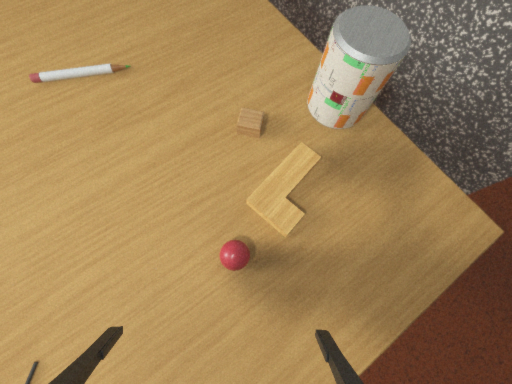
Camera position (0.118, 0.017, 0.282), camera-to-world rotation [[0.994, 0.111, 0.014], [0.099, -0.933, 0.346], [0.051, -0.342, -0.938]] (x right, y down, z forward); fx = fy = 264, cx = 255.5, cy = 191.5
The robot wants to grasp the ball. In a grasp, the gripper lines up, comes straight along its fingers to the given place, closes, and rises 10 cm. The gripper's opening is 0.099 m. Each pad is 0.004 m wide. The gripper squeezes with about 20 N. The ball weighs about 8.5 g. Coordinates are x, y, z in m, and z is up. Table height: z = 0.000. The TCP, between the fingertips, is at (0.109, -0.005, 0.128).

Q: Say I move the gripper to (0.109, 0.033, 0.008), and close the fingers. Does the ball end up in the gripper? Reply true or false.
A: false

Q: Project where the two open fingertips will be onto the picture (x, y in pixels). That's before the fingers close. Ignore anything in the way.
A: (184, 268) and (284, 271)

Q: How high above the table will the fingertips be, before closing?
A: 0.008 m
